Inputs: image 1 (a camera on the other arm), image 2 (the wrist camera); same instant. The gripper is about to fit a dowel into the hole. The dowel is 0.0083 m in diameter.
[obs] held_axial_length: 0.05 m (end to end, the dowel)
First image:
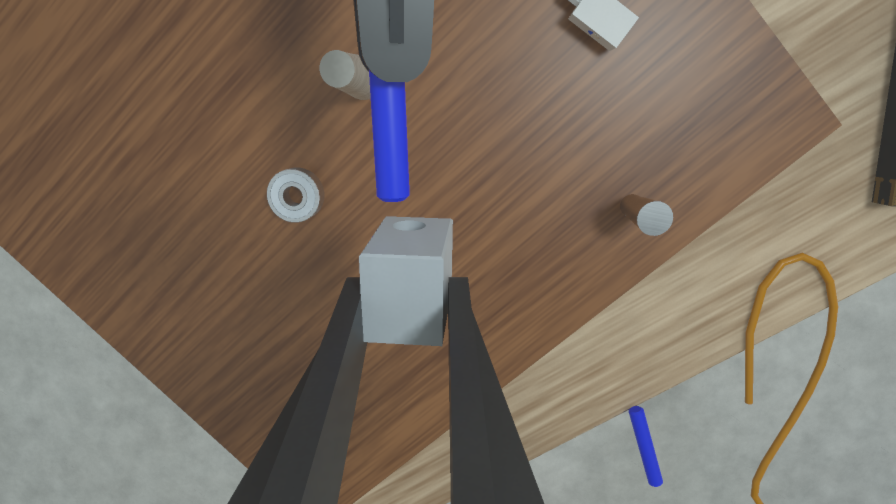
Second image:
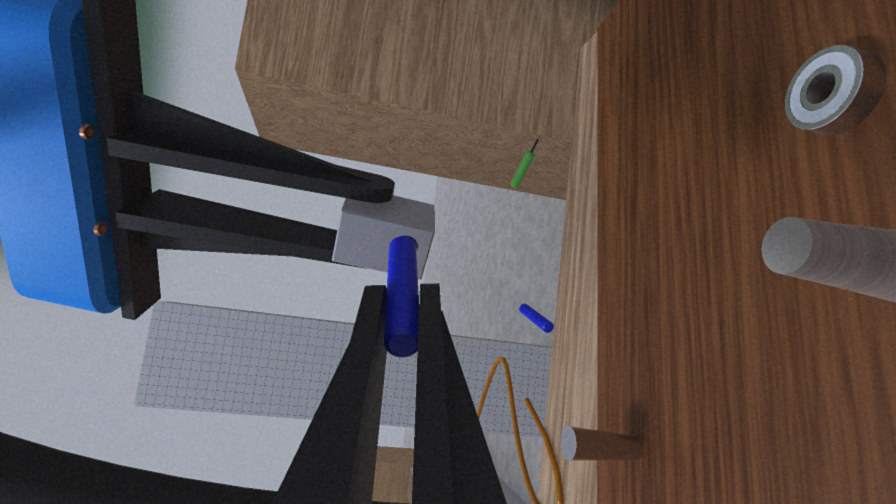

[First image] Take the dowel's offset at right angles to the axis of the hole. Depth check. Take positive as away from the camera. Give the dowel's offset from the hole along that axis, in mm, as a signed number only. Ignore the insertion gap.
-1

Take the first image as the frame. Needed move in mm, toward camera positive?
-1 mm

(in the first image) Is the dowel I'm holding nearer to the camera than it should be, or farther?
It's nearer than it should be.

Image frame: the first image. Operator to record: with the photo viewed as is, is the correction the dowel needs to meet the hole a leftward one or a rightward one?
Rightward

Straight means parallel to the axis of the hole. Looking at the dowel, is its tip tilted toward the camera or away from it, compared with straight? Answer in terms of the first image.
toward

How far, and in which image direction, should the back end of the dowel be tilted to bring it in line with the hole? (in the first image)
2° to the right

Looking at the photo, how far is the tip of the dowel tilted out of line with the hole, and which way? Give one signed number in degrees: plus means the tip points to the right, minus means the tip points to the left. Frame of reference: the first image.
2°
